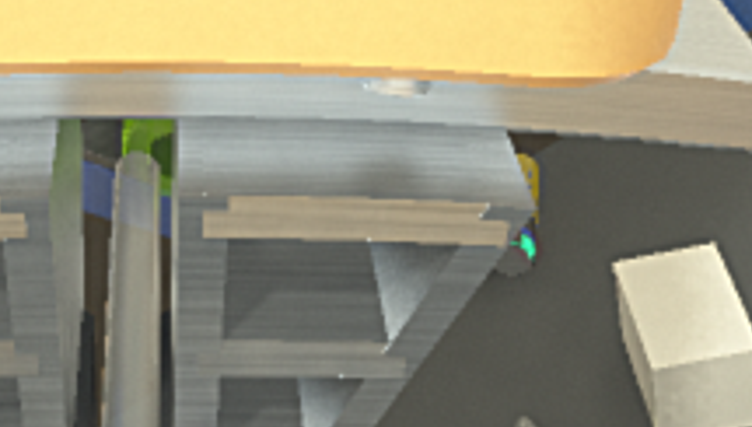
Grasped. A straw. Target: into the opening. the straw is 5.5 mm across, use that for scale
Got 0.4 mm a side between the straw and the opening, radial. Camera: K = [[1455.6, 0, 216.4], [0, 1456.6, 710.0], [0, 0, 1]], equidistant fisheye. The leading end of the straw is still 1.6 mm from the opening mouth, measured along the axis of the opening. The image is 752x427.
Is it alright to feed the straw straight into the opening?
Not yet. Move the straw 4 mm to the right and 2 mm toward the viewer. Then push it straight in.
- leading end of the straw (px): (137, 171)
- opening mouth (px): (173, 155)
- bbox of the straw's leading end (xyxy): [115, 152, 159, 190]
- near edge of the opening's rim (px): (174, 132)
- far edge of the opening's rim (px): (173, 177)
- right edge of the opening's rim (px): (199, 155)
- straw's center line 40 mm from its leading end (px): (131, 359)
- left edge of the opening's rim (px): (147, 155)
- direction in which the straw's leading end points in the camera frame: [-0.03, -0.76, 0.65]
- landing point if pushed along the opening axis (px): (137, 165)
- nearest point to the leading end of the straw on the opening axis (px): (173, 161)
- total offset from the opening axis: 5 mm
